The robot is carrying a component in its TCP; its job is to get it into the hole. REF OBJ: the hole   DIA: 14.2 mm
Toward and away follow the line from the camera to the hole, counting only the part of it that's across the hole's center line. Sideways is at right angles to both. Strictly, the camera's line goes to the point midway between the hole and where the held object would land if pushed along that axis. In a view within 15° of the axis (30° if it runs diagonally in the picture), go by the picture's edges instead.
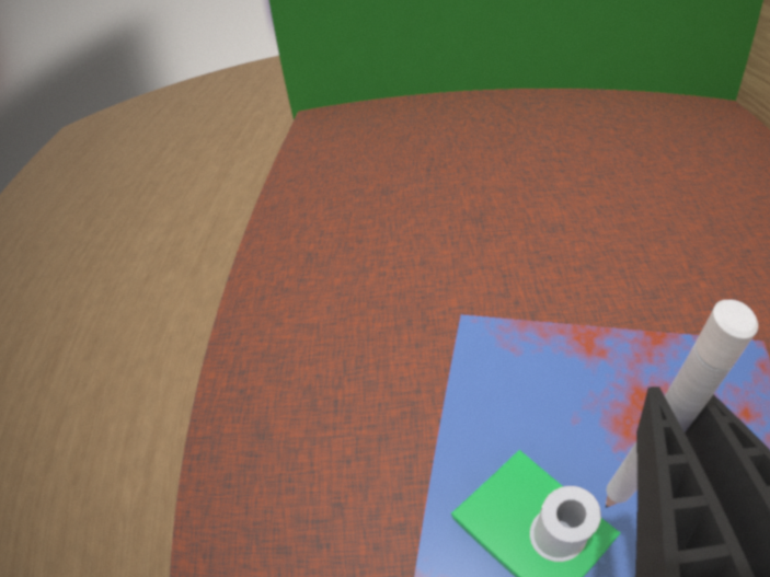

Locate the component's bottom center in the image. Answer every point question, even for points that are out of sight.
[606, 506]
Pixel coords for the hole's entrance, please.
[571, 513]
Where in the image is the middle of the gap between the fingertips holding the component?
[670, 409]
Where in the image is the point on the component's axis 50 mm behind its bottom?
[637, 465]
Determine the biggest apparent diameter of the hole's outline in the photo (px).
30 px
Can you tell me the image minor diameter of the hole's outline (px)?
28 px
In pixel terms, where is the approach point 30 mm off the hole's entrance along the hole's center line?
[583, 494]
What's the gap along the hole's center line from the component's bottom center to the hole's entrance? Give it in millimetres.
11.8 mm
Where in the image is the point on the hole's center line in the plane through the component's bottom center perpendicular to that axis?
[575, 506]
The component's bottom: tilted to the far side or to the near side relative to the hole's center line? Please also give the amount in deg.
0°
